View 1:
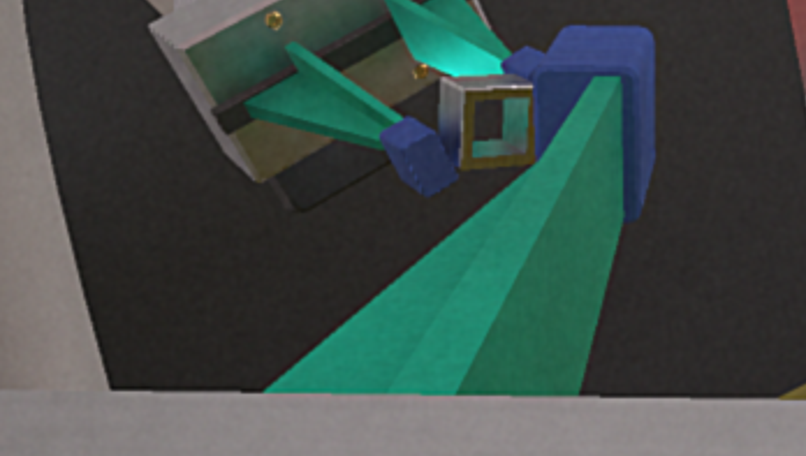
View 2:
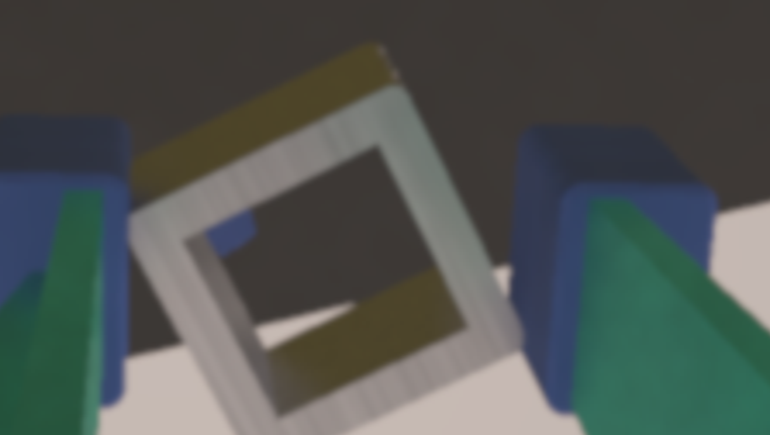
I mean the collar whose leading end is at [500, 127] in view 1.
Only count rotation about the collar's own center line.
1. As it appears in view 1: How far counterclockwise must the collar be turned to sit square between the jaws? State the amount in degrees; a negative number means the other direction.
28
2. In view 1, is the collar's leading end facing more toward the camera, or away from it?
Toward
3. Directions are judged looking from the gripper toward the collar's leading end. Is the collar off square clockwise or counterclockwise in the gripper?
Counterclockwise
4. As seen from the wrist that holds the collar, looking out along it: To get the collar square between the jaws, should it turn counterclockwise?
No
